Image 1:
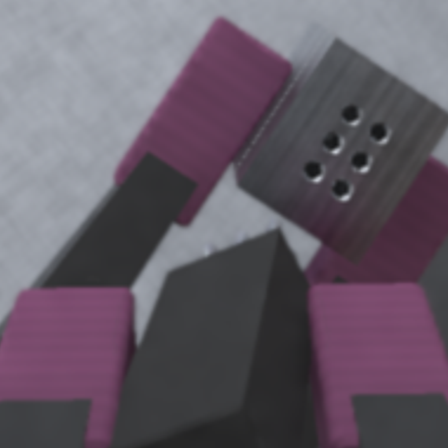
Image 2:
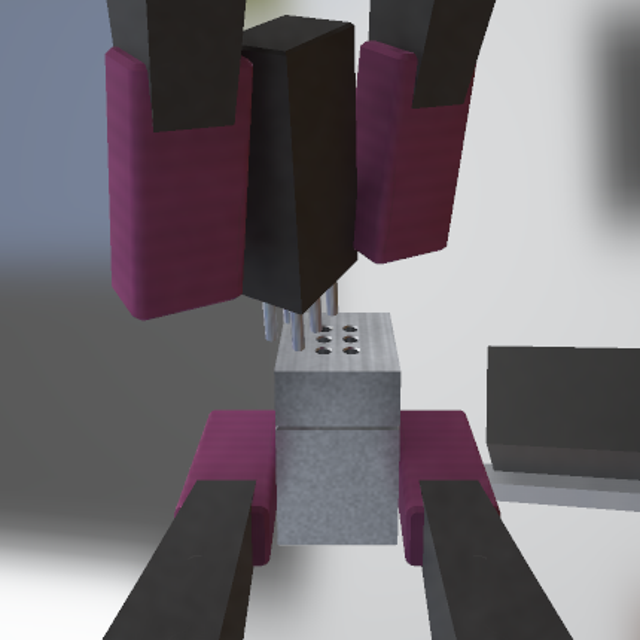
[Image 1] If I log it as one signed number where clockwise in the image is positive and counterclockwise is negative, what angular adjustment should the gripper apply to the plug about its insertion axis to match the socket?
-31°
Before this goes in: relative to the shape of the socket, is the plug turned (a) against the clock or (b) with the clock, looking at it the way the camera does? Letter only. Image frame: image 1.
b
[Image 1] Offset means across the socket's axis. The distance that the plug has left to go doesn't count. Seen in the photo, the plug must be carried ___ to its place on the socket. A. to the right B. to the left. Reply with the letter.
A
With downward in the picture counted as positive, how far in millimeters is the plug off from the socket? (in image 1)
+8.3 mm
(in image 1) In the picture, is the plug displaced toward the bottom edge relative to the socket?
Yes
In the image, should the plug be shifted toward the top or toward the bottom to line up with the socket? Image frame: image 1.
Toward the top
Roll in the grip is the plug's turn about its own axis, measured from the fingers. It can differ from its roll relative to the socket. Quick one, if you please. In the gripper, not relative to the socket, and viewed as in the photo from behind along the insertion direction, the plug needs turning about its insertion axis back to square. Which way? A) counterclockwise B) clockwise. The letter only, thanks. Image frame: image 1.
B
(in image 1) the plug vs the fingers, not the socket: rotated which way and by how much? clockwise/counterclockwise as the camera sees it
counterclockwise, 26°
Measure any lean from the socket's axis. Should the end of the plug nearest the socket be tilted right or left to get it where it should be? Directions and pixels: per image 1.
left
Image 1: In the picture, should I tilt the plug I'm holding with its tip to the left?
Yes
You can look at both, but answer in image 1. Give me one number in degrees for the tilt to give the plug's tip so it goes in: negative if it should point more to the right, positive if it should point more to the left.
+9°
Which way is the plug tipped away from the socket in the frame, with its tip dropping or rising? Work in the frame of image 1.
rising
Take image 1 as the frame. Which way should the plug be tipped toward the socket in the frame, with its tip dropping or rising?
dropping
